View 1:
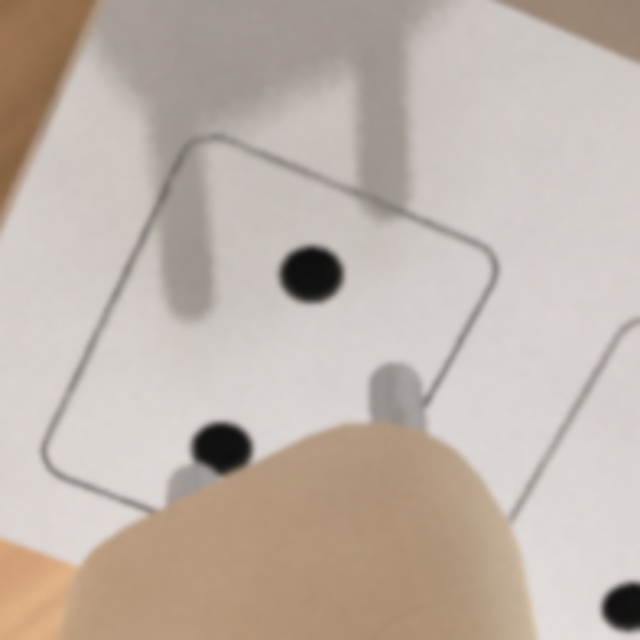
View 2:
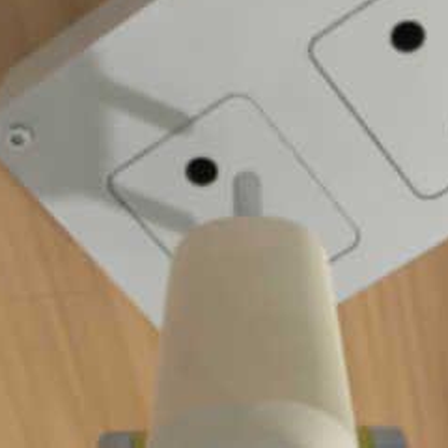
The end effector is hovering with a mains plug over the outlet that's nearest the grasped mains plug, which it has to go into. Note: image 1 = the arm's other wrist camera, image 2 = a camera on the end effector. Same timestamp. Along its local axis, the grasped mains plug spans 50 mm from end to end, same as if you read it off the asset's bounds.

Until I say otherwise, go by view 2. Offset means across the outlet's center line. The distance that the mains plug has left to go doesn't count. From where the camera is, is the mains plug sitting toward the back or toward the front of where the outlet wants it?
front

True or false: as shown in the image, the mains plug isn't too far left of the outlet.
True

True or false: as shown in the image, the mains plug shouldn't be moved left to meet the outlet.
False

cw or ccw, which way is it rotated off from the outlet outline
cw
